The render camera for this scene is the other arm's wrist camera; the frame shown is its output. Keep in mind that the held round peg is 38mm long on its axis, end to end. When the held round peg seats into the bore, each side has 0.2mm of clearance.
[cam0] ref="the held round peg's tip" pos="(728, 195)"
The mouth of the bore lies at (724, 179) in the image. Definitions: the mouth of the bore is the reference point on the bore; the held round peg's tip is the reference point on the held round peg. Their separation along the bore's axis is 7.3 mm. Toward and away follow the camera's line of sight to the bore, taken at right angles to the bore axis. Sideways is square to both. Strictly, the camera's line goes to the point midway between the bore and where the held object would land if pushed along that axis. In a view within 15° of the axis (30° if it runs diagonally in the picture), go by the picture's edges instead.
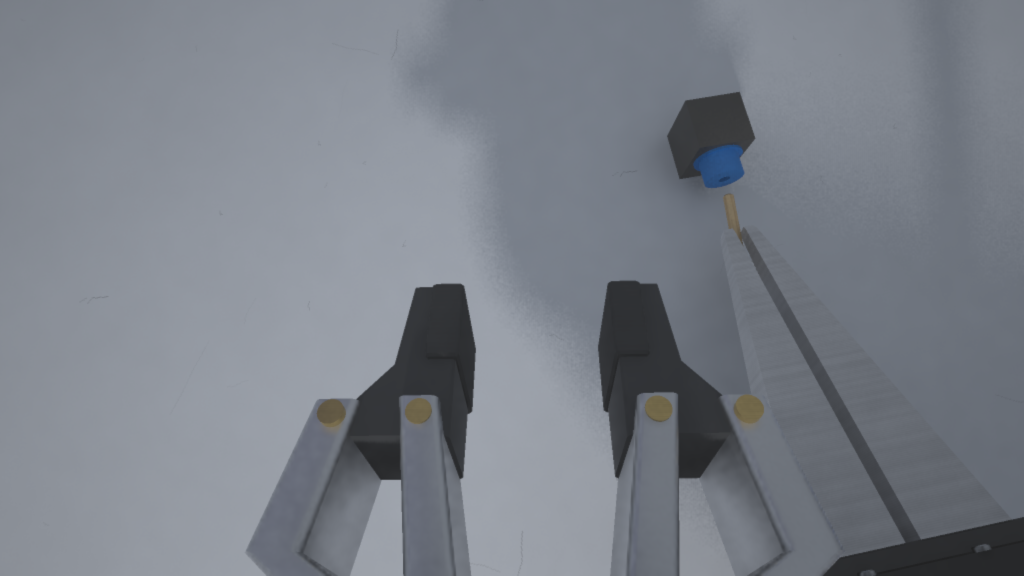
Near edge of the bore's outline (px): (723, 177)
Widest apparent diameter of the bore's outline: 12 px
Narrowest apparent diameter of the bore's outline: 4 px
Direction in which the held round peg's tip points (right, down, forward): [-0.07, -0.96, 0.29]
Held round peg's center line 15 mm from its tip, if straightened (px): (738, 227)
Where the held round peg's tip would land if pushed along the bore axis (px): (723, 179)
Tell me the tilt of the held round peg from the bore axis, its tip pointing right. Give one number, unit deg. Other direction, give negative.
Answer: 6
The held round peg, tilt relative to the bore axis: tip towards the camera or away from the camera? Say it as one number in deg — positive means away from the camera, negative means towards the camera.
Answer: 4
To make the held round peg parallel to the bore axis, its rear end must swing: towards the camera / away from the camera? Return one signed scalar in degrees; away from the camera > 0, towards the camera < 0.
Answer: 4
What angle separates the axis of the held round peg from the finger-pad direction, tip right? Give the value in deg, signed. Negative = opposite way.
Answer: 7
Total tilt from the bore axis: 7°
